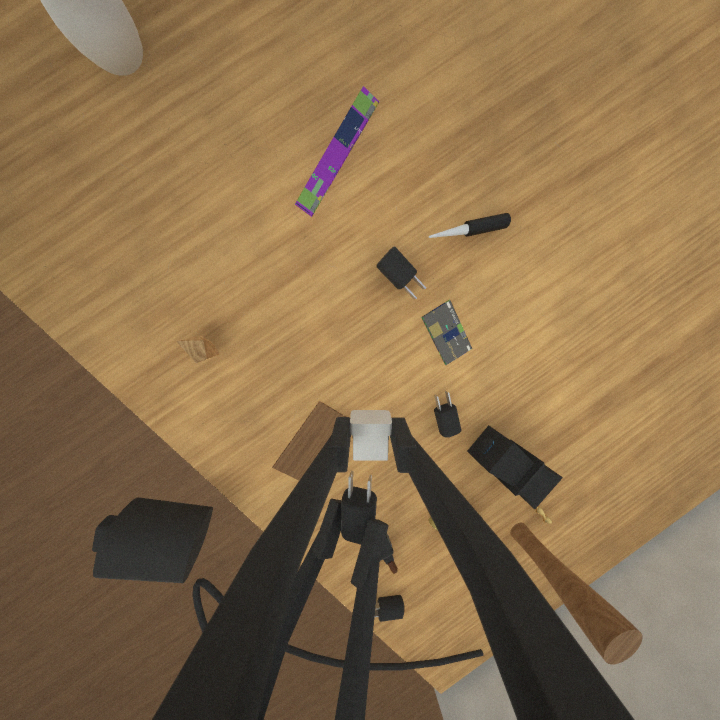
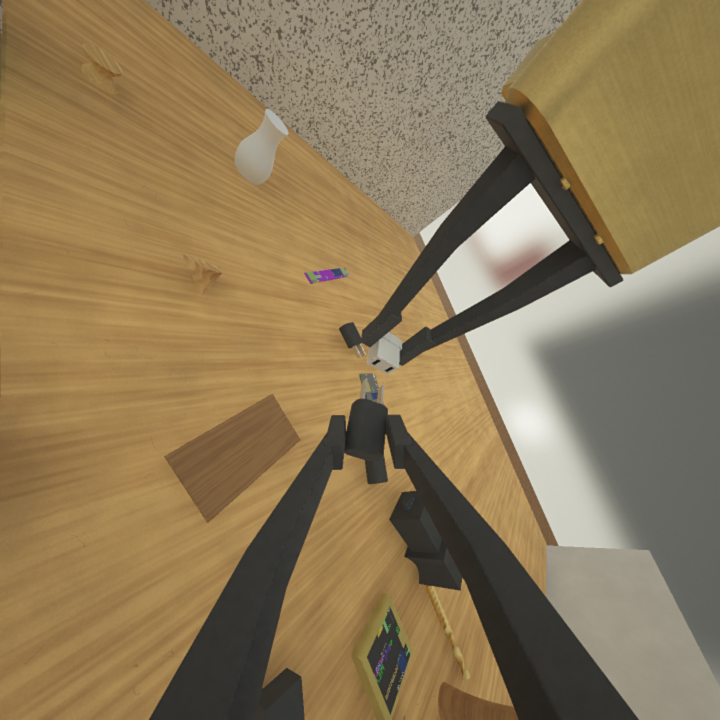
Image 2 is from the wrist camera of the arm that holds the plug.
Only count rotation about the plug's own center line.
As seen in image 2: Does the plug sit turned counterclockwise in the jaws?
no
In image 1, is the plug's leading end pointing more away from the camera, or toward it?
toward
